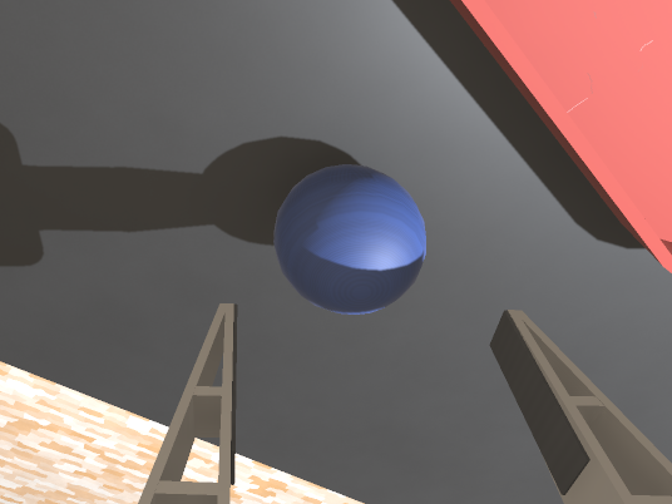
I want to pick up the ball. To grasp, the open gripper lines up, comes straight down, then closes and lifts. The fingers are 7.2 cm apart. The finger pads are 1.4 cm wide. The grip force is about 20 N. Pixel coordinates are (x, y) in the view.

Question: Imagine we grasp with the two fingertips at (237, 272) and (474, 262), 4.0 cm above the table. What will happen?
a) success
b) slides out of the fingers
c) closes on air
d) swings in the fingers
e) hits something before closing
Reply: a
